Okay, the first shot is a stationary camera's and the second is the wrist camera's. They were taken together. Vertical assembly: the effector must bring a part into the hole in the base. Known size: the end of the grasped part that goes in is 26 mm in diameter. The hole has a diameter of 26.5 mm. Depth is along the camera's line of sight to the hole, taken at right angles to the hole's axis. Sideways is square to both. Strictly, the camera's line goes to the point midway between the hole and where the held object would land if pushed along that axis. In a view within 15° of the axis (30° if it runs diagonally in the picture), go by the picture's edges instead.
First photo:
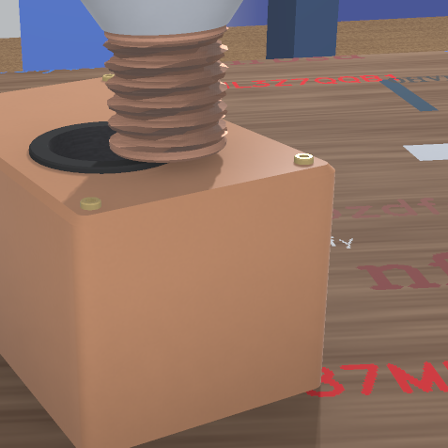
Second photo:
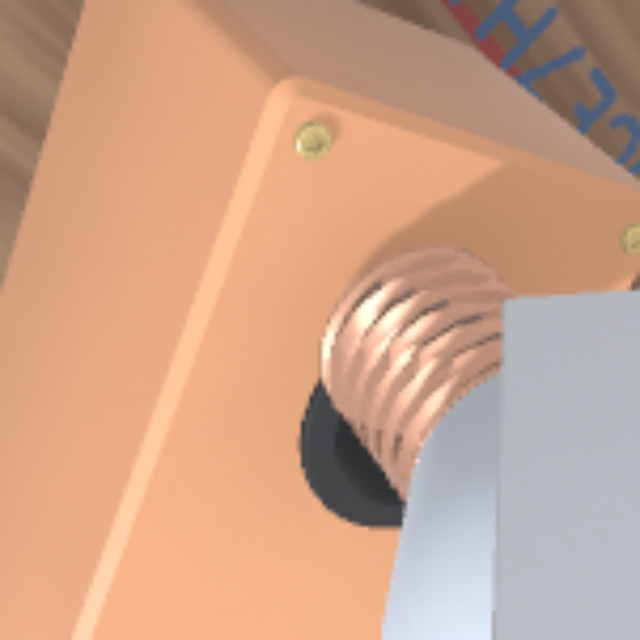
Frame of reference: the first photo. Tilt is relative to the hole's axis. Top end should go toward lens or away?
toward
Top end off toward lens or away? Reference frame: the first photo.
away
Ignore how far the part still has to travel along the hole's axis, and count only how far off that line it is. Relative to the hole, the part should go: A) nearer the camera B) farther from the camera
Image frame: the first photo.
B
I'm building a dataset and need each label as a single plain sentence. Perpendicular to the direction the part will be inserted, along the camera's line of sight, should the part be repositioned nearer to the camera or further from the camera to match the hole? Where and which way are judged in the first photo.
It should be repositioned further from the camera.
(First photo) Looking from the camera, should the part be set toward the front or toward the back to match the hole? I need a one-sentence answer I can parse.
It should be set toward the back.
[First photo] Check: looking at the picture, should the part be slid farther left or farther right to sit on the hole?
Farther left
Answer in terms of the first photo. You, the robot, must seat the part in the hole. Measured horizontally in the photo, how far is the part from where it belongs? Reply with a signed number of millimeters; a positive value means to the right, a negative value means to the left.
+13.3 mm
